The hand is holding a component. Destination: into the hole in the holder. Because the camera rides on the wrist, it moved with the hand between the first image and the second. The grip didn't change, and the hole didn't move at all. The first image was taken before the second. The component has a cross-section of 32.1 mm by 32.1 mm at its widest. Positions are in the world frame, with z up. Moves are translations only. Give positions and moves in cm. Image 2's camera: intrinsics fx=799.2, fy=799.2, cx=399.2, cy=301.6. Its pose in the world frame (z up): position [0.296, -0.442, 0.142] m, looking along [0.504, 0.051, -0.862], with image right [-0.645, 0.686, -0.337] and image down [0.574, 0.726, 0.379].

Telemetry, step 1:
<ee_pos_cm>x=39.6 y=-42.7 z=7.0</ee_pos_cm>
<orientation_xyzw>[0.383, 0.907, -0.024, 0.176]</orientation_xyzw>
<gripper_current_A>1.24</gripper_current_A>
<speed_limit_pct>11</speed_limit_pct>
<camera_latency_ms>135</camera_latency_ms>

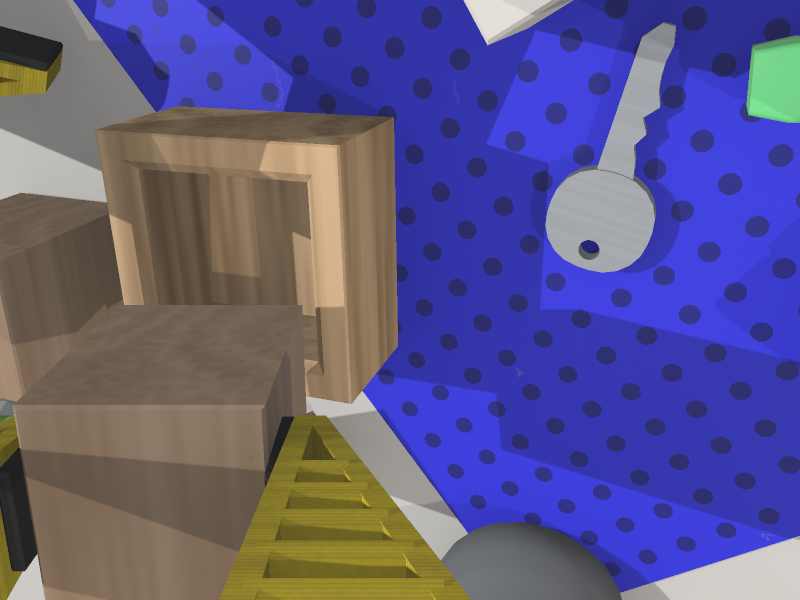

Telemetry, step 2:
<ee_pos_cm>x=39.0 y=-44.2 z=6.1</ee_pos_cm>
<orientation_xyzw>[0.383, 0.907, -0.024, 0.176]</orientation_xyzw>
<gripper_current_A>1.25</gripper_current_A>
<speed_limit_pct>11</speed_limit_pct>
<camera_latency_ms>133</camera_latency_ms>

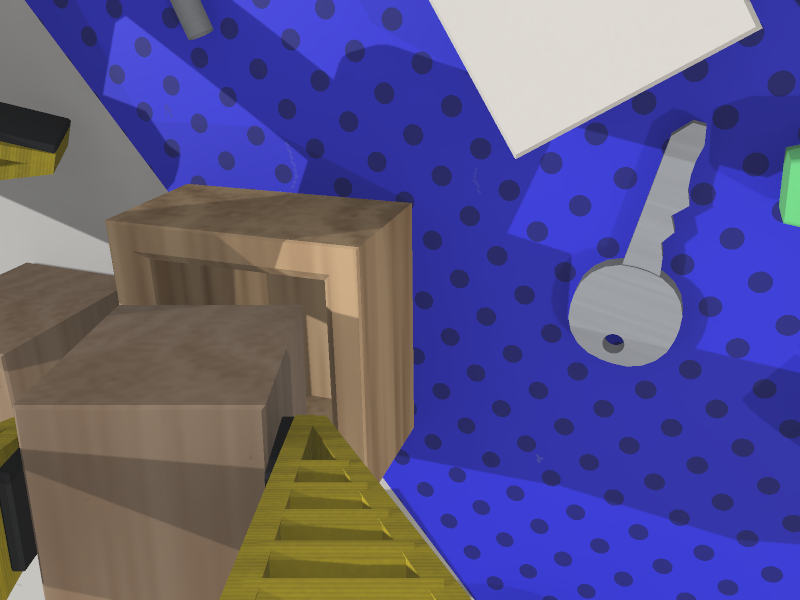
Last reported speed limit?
11%
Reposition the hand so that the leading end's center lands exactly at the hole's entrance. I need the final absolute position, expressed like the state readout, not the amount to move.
x=38.9 y=-44.3 z=5.4
